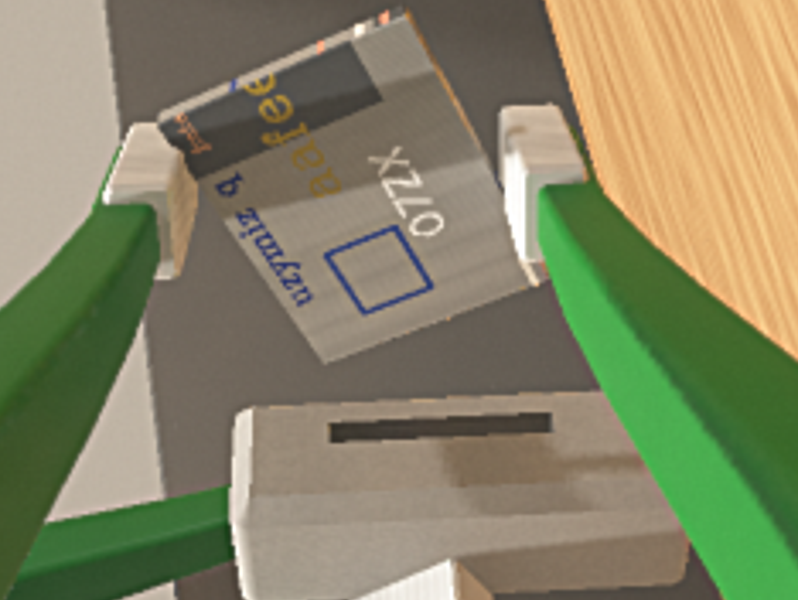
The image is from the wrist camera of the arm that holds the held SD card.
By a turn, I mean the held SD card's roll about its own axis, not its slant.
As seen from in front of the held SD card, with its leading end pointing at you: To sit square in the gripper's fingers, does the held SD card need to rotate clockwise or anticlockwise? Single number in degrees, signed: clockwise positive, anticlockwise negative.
+1
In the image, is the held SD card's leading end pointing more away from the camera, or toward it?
Away
